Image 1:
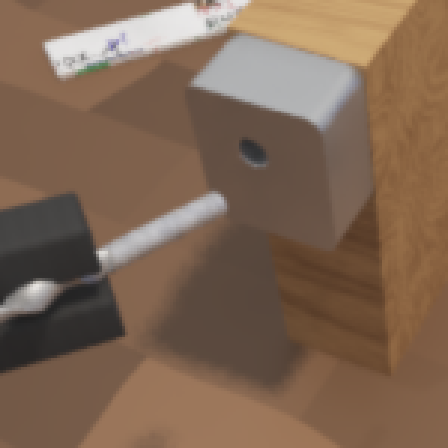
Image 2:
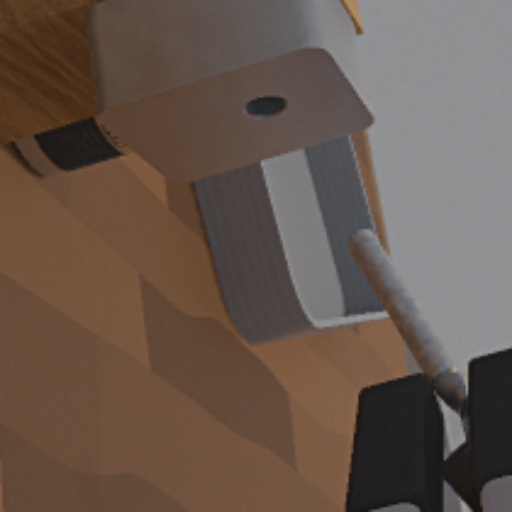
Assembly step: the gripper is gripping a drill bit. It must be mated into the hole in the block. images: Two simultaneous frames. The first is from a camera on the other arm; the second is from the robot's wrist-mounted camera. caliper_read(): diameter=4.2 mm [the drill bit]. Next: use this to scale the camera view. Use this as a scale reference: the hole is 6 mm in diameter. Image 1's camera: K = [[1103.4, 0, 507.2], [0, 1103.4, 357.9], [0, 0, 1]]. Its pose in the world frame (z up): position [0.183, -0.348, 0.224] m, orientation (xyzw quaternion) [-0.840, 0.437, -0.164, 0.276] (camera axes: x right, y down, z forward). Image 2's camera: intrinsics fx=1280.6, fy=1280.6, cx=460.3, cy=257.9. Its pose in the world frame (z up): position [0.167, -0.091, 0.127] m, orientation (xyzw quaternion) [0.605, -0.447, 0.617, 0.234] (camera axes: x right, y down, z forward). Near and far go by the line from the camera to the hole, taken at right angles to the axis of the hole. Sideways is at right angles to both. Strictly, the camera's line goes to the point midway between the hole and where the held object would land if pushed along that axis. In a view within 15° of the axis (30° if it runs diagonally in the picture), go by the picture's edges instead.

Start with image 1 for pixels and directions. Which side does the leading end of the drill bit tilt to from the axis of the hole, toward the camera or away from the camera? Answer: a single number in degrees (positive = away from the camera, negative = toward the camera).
12
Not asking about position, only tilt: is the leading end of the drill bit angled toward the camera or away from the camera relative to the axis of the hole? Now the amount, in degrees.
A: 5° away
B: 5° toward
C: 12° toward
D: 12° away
D
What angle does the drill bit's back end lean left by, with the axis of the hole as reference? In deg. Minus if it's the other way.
17
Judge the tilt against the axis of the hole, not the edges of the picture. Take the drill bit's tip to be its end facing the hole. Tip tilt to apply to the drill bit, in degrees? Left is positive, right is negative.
+17°
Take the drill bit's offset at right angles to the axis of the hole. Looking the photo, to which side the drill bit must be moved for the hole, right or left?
Left
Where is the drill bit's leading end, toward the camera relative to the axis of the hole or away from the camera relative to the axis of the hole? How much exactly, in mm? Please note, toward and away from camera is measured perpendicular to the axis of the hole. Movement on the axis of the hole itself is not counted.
Toward, 10.3 mm
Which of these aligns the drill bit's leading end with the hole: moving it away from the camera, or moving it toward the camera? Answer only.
Away
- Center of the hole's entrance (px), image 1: (252, 153)
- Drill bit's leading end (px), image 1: (218, 203)
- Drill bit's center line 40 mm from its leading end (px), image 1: (30, 299)
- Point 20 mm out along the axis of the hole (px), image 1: (195, 224)
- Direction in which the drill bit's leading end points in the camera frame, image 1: [0.46, -0.44, 0.77]
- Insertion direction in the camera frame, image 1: [0.37, -0.73, 0.57]
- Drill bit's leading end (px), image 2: (358, 237)
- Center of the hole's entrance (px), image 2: (265, 107)
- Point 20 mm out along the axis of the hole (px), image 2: (289, 235)
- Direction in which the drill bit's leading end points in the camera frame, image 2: [-0.48, -0.73, 0.49]
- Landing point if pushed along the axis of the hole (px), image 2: (333, 110)
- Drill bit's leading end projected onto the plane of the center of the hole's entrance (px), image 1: (277, 129)
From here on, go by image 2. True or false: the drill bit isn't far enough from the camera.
False
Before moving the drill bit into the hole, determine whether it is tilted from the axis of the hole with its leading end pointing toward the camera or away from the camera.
Away
